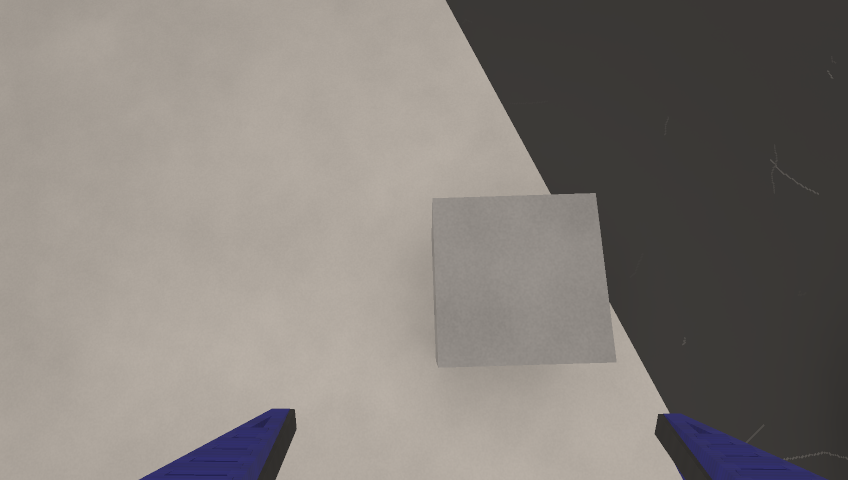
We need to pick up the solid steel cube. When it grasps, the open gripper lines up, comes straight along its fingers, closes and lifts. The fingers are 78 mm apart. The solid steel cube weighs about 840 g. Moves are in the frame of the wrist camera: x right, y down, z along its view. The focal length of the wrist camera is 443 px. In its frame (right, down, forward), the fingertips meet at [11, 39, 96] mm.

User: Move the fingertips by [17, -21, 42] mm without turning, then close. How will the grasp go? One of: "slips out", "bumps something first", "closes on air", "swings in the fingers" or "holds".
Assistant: holds

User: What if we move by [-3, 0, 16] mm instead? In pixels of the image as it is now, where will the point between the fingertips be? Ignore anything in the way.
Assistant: [456, 394]

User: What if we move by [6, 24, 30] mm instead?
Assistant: [484, 461]

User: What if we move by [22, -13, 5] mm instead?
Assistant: [570, 356]

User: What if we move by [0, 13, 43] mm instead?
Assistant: [459, 408]

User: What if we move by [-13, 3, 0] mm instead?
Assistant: [414, 434]
